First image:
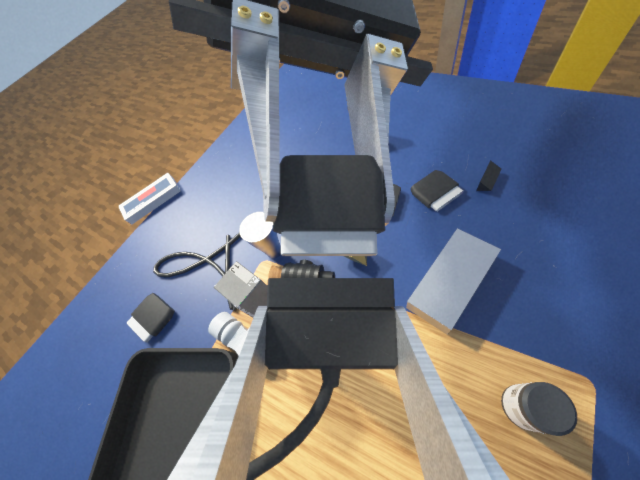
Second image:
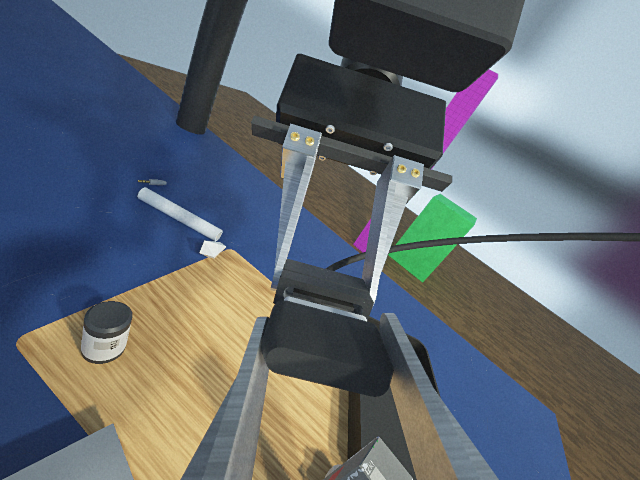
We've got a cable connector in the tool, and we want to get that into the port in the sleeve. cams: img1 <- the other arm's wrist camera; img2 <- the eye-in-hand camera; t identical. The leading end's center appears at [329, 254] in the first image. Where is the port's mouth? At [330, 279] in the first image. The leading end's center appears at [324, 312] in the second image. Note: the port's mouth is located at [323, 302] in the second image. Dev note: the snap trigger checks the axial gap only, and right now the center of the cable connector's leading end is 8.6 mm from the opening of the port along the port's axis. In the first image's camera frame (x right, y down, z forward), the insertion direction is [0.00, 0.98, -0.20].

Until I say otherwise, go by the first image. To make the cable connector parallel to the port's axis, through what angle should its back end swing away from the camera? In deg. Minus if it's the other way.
0
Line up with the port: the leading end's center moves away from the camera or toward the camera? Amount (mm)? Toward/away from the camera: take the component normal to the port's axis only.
0 mm
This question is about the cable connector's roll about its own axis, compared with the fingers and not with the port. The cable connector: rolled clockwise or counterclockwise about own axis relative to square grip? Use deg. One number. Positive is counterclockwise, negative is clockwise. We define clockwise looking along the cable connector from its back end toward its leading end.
-17
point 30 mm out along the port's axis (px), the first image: [329, 197]
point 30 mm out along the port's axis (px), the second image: [325, 342]
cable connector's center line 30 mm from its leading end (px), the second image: [327, 358]
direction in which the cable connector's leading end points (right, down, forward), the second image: [-0.01, -0.21, 0.98]
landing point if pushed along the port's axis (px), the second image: [324, 302]
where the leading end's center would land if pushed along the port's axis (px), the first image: [329, 279]
